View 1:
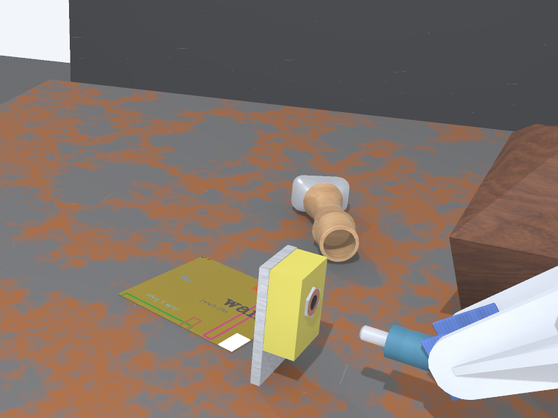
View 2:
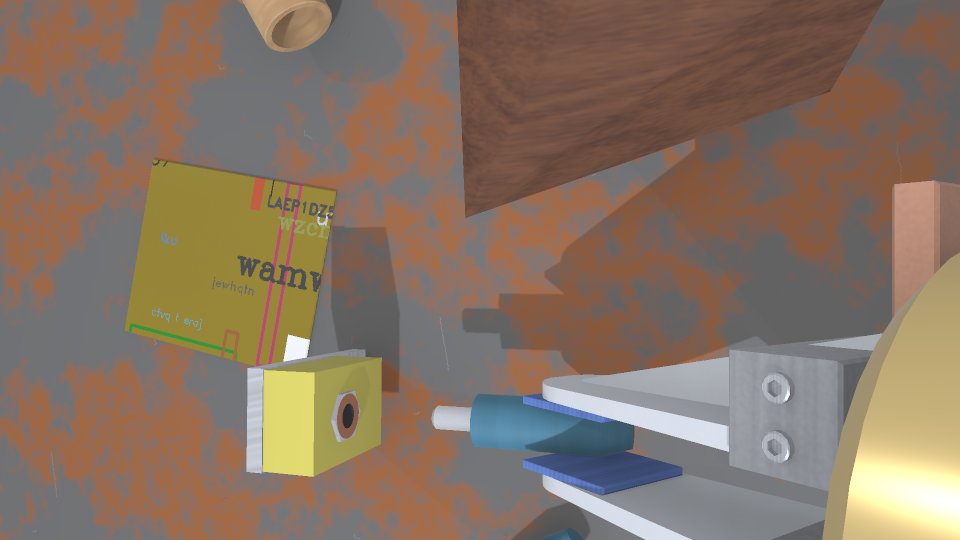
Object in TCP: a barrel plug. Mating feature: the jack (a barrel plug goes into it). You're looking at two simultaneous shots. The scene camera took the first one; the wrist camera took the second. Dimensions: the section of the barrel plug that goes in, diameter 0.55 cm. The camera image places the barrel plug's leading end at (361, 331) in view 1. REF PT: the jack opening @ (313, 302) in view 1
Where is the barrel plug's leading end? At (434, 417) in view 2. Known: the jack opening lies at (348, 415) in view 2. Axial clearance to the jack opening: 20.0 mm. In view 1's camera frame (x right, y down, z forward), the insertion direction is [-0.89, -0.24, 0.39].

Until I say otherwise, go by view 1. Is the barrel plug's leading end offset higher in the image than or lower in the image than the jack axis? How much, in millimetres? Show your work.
Tip at (361, 331), jack at (313, 302)
Gap along the axis ≈ 20.0 mm
Pushed straight in, it lands at (312, 316)
Its miss has a component of 13.5 px toward the bottom of the picture
Scale that way ≈ 2.67 px/mm
Offset = 13.5 / 2.67 = 5.1 mm
=> lower, 5.1 mm

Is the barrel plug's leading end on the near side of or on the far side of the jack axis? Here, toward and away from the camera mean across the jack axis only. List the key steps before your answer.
View 1: tip at (361, 331), jack at (313, 302)
View 2: tip at (434, 417), jack at (348, 415)
Let g be the gap along the axis, d the offset away from view 1's camera, and s the offset downward in view 1
s ≈ 5.1 mm
In view 1 it looks 19.9 mm out along the axis: 0.95 g + 0.31 d = 19.9
In view 2 it looks -1.1 mm across the axis (down is positive): -0.94 d + 0.33 s = -1.1
Solving: g = 20.0 mm, d = 3.0 mm
=> far side
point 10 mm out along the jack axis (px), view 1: (338, 310)
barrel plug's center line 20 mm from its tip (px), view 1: (413, 348)
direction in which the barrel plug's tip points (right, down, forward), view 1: [-0.89, -0.24, 0.39]
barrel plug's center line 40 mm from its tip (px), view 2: (602, 428)
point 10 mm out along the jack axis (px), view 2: (386, 418)
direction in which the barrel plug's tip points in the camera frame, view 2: [-0.95, 0.00, 0.31]
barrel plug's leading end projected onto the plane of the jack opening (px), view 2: (359, 411)

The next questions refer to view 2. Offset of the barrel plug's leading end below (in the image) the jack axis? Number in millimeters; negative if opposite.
-1.1

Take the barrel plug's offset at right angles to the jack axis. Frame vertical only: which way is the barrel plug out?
Toward the top
